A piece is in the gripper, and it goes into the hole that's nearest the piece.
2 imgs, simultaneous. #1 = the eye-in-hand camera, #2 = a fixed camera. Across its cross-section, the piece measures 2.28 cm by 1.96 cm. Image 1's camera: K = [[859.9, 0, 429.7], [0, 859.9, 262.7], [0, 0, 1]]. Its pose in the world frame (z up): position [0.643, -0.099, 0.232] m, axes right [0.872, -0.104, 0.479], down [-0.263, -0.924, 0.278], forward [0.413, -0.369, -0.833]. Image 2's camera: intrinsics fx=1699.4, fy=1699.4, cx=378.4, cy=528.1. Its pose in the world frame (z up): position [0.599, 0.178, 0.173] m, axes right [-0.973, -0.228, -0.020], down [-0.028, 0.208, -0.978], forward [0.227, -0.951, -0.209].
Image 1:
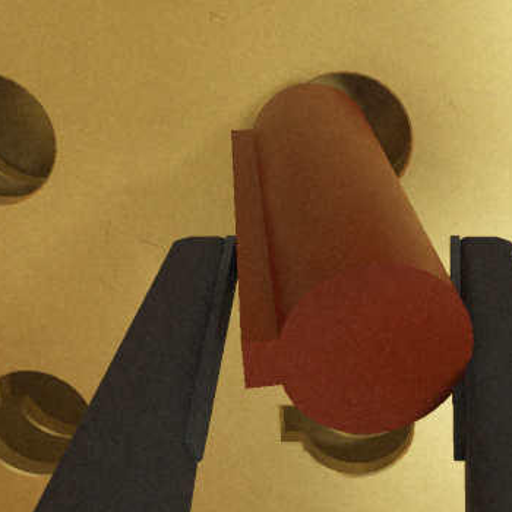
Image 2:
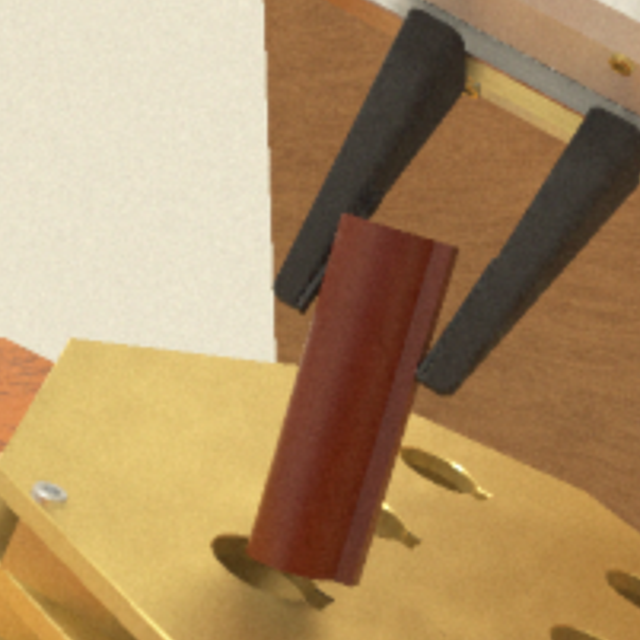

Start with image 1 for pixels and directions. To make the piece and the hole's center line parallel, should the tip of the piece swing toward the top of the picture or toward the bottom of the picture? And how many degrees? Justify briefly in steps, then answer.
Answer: Tip at (311, 141)
50 mm back along its center line: (353, 274)
If it were straight, that would be at (253, 222)
The difference has a component of 56.9 px toward the bottom of the picture
At about 8.38 px/mm, that's 56.9 / 8.38 = 6.8 mm
Its tail end leans asin(6.8 / 50) = 8° that way, so its tip points toward the top of the picture
So: Down, 8°
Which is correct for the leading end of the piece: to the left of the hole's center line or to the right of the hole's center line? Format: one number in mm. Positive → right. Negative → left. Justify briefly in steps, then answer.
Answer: Tip at (311, 141), hole at (345, 140)
Gap along the axis ≈ 3.9 mm
Pushed straight in, it lands at (314, 136)
Its miss has a component of 30.7 px left
Scale that way ≈ 5.84 px/mm
Offset = 30.7 / 5.84 = 5.3 mm
So: -5.3
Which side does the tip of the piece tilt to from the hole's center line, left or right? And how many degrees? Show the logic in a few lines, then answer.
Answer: Tip at (311, 141)
50 mm back along its center line: (353, 274)
If it were straight, that would be at (253, 222)
The difference has a component of 95.0 px right
At about 8.78 px/mm, that's 95.0 / 8.78 = 10.8 mm
Its tail end leans asin(10.8 / 50) = 12° that way, so its tip points left
So: Left, 12°
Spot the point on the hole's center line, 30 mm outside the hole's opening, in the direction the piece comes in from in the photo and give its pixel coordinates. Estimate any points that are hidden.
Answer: (325, 179)
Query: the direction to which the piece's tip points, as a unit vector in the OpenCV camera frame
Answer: [-0.22, -0.43, 0.87]
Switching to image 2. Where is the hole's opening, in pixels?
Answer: (265, 566)
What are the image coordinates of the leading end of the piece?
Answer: (294, 564)
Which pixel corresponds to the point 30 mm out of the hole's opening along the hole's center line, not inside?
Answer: (329, 435)
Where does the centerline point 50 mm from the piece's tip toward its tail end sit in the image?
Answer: (366, 316)
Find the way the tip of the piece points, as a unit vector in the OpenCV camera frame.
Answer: [-0.28, 0.94, 0.17]
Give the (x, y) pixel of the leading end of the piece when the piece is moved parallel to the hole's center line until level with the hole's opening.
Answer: (286, 580)
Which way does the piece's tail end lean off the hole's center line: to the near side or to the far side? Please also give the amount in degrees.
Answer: Far side, 11°
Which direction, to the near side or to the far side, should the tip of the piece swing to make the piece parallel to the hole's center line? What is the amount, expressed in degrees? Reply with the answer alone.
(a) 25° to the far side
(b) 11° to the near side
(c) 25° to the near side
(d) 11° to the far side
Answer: d
